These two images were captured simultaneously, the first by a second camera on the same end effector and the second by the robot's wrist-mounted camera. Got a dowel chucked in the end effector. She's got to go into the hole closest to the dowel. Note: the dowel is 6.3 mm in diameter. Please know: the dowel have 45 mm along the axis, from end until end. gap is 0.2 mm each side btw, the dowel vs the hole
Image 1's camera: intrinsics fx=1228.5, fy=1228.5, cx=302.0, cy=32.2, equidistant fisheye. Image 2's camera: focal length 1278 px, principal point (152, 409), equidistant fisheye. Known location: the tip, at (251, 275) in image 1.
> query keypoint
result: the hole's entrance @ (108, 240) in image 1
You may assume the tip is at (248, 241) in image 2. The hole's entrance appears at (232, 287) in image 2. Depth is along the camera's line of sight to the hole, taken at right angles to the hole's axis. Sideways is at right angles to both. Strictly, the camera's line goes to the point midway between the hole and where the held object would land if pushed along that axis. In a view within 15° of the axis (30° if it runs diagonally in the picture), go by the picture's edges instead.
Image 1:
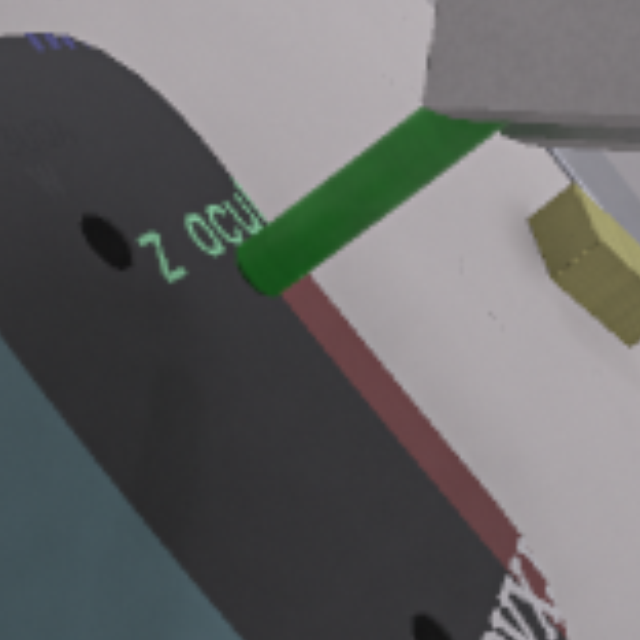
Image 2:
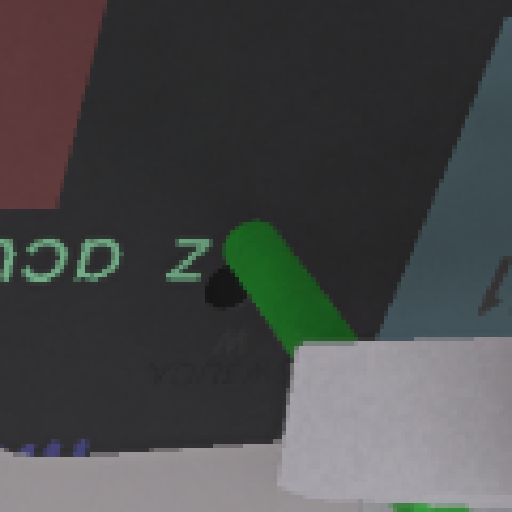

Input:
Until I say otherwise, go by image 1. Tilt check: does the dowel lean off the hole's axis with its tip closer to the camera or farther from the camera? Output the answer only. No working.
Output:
closer
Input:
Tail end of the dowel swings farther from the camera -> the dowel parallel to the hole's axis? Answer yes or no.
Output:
no
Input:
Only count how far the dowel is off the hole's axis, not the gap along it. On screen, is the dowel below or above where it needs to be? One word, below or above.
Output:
below
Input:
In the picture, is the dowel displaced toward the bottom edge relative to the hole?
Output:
Yes
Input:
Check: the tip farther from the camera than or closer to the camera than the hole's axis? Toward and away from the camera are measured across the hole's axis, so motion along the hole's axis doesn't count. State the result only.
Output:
farther
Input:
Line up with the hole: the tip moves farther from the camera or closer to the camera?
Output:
closer
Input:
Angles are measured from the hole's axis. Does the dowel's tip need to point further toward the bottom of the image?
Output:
Yes
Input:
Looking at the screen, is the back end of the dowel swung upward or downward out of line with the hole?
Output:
downward
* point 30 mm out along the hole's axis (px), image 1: (330, 45)
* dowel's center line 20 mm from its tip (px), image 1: (410, 156)
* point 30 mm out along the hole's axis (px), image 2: (348, 454)
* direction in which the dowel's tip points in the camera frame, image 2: [-0.31, -0.61, 0.73]
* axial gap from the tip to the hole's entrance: 7.6 mm
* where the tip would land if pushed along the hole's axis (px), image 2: (220, 205)
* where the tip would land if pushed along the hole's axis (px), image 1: (199, 318)
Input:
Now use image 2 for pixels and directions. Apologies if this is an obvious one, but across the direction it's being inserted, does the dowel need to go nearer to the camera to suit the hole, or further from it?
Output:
further
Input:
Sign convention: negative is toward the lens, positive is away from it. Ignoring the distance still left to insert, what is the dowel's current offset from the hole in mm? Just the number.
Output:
-11.6
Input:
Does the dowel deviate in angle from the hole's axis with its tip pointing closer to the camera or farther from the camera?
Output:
farther
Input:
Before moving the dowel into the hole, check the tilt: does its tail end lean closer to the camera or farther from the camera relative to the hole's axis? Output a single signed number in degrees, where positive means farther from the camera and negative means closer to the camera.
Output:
-4
